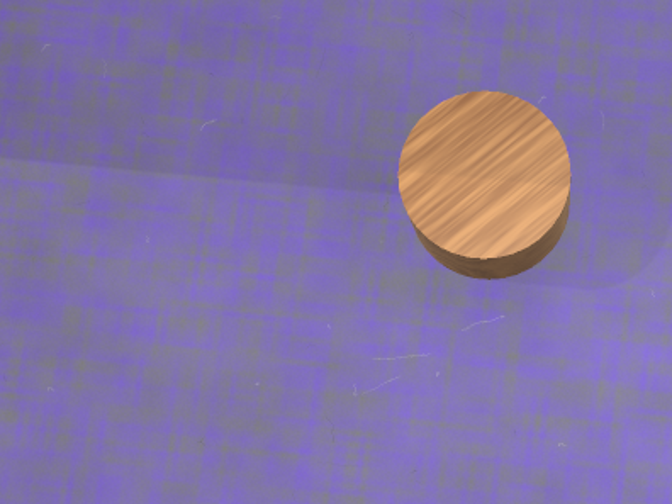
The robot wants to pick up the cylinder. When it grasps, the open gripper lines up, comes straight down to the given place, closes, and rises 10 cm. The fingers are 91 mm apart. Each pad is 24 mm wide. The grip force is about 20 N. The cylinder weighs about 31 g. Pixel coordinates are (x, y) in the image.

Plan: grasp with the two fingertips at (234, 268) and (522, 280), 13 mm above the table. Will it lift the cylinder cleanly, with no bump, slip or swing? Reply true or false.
false
